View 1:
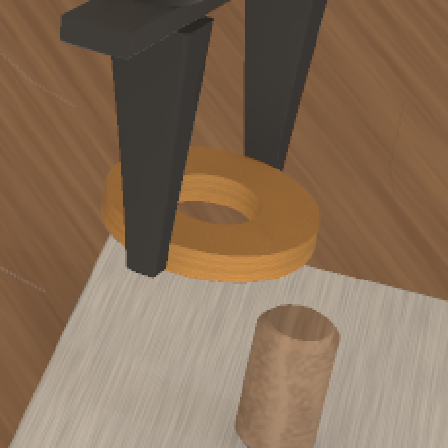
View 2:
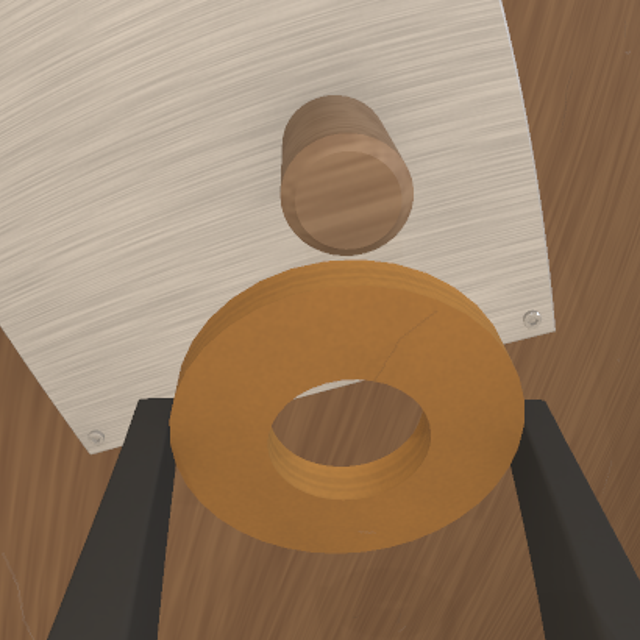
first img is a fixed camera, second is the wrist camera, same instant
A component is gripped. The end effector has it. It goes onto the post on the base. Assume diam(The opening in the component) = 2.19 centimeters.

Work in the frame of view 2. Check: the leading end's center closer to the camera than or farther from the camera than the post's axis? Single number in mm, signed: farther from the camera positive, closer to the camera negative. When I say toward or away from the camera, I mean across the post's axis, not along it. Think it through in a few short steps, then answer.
View 2: leading end at [346, 412], post at [348, 201]
View 1: leading end at [208, 225], post at [300, 322]
Let g be the gap along the axis, d the offset away from view 2's camera, and s the offset to the right in view 2
s ≈ -4.8 mm
In view 2 it looks 28.4 mm out along the axis: 0.36 g + 0.93 d + 0.07 s = 28.4
In view 1 it looks 15.9 mm out along the axis: 0.86 g + 0.09 d - 0.5 s = 15.9
Solving: g = 13.0 mm, d = 25.9 mm
Final answer: +25.9
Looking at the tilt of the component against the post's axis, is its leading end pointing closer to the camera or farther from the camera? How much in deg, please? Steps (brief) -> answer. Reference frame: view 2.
Leading end at [346, 412]
10 mm back along its center line: [351, 462]
If it were straight, that would be at [351, 461]
The difference has a component of 0.4 px farther from the camera
At about 5.48 px/mm, that's 0.4 / 5.48 = 0.1 mm
Its rear end leans asin(0.1 / 10) = 1° that way, so its leading end points closer to the camera
Final answer: closer, 1 degree
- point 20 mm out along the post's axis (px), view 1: [318, 244]
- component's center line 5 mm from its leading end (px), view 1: [211, 206]
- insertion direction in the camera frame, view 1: [-0.17, 0.89, 0.42]
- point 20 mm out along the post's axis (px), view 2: [363, 266]
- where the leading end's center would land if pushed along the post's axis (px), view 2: [340, 358]
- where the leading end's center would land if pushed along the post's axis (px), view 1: [197, 276]
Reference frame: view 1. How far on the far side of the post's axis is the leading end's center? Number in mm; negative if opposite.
+9.8
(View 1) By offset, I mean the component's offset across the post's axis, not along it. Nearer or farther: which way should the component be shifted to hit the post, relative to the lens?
Nearer
